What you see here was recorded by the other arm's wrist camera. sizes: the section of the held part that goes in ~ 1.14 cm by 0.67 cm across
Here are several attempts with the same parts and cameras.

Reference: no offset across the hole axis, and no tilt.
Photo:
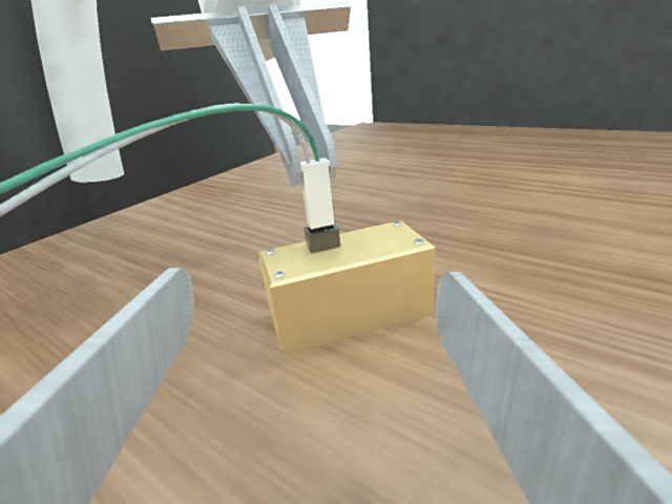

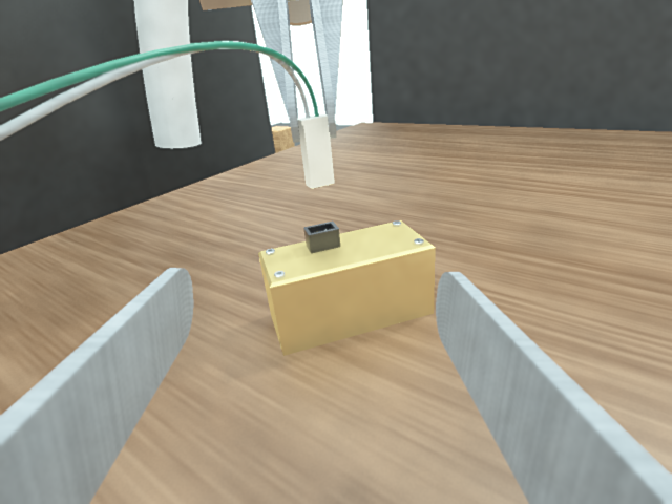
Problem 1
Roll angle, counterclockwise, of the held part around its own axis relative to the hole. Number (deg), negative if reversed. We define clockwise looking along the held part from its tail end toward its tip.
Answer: 9

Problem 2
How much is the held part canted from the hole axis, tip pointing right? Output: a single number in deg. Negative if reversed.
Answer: 0

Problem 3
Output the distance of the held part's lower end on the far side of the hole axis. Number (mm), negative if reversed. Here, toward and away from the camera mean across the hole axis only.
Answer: 2.3

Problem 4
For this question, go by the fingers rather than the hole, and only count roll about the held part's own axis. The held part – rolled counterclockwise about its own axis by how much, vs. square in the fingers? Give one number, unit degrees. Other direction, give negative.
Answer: 22
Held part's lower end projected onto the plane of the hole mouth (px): [325, 225]

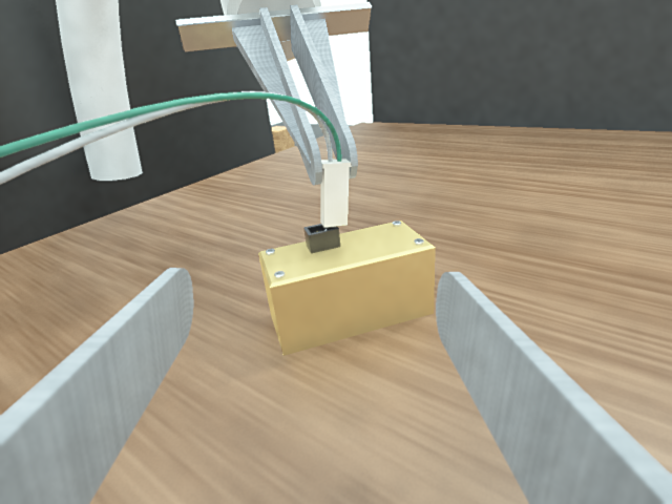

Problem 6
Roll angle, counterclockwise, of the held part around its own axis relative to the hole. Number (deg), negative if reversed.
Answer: -2

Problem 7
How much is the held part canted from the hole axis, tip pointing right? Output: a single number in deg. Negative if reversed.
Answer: -6

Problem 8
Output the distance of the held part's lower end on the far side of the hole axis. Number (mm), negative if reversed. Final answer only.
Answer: 1.2

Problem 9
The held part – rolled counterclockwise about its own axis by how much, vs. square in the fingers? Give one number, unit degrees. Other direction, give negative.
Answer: 0
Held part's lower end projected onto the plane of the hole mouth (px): [334, 225]

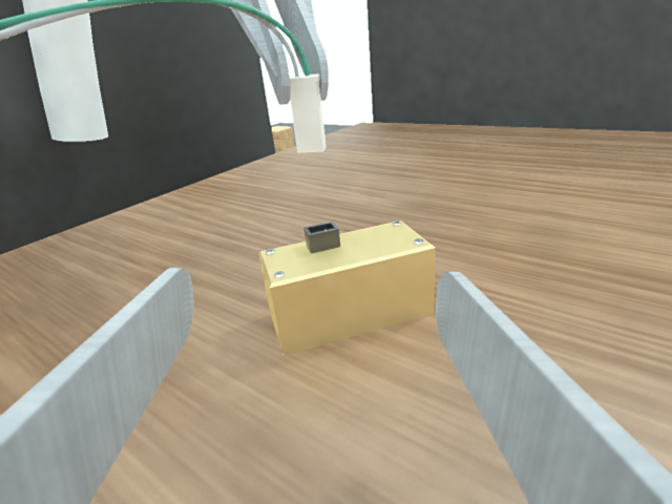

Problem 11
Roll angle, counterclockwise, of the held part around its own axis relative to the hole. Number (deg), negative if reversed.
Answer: -26

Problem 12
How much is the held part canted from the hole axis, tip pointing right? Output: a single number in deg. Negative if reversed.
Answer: 0

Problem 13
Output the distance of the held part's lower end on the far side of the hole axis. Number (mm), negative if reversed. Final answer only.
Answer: 0.2

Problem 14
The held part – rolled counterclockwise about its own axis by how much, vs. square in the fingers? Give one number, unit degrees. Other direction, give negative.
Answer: -26
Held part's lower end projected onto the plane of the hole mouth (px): [321, 227]

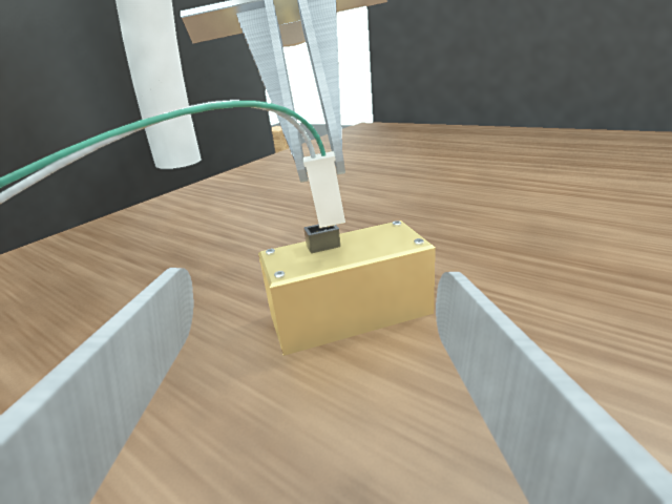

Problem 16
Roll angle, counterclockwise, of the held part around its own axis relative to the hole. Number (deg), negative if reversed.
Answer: -14

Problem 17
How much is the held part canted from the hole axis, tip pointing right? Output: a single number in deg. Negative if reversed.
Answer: 5

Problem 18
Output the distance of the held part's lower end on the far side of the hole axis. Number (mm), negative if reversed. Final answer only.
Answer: -11.8

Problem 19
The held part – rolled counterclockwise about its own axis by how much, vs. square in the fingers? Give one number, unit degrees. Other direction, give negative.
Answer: -2
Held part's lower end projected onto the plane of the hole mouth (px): [333, 237]

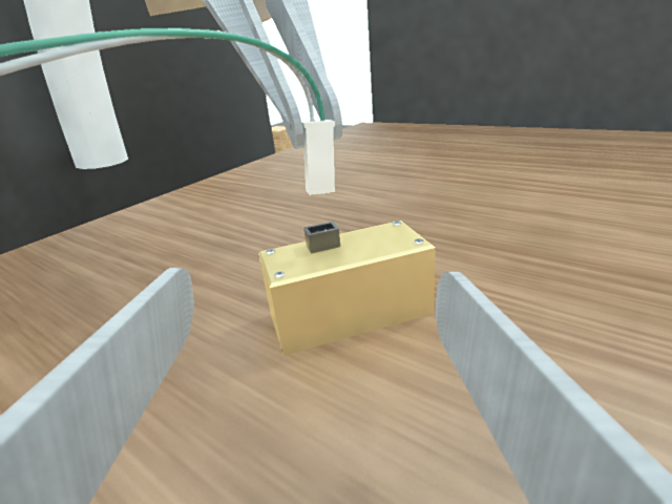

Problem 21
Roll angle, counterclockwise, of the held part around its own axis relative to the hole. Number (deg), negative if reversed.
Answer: 0

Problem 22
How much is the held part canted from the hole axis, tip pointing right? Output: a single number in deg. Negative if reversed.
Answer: -4

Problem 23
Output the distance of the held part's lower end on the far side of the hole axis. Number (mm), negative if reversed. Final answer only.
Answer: -5.5

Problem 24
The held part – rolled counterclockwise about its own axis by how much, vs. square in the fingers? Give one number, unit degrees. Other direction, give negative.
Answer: 0
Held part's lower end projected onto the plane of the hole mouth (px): [324, 232]

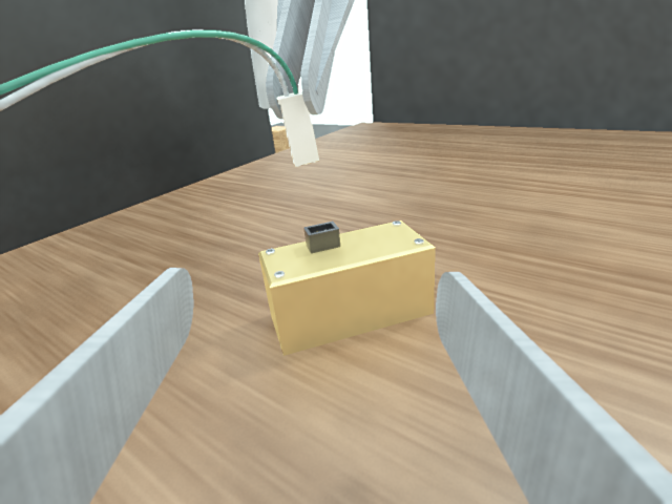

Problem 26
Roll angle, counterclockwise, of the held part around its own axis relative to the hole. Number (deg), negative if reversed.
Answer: -4

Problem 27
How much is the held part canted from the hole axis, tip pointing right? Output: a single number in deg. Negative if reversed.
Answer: 5

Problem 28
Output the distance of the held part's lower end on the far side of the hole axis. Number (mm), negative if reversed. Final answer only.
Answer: 10.4

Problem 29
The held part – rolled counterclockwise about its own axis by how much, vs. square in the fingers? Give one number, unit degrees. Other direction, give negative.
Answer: 28
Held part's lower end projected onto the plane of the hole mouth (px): [313, 220]
